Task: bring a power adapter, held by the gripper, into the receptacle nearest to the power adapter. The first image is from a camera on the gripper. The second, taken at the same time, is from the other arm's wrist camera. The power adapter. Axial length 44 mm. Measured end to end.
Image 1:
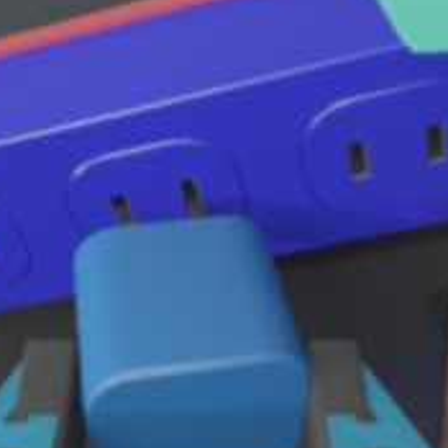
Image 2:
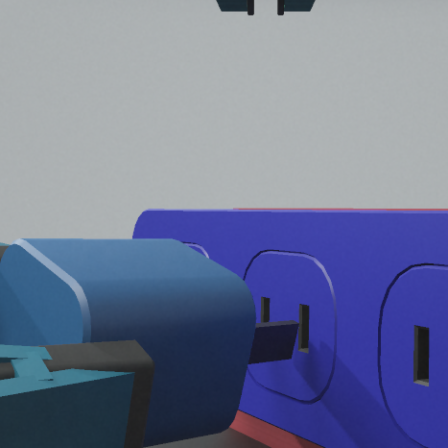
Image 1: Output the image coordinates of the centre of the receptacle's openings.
(157, 204)

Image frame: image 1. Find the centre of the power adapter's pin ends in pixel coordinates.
(158, 215)

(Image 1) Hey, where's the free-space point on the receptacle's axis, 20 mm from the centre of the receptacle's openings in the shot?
(152, 288)

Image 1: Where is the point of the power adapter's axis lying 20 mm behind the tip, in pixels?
(174, 297)

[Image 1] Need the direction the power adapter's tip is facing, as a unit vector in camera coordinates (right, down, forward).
[-0.16, -0.64, 0.75]

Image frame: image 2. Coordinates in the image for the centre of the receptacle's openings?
(283, 323)

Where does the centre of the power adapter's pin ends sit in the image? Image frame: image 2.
(270, 324)

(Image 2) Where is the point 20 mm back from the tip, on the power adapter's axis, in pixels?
(174, 332)

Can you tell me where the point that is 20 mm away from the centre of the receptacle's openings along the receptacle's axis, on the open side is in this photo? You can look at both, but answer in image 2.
(180, 328)

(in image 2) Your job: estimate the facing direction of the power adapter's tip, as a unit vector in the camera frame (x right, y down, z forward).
[0.76, 0.07, 0.65]

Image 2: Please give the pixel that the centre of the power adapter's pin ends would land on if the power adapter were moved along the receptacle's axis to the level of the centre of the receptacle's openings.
(284, 323)

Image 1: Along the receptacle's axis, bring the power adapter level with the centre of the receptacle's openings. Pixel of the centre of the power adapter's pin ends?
(158, 204)

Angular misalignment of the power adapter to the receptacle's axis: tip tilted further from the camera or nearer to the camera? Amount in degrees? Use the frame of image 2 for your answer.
Further, 9 deg

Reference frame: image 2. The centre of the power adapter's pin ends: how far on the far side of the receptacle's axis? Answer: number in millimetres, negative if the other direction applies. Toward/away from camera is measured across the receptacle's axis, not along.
0

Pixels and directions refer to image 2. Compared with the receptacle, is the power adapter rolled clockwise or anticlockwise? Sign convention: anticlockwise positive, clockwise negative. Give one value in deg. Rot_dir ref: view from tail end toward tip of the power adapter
-16

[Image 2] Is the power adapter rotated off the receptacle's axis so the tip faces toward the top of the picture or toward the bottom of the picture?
Up

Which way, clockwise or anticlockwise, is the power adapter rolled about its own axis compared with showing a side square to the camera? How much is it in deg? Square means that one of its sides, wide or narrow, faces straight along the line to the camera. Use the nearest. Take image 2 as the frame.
Clockwise, 26 deg
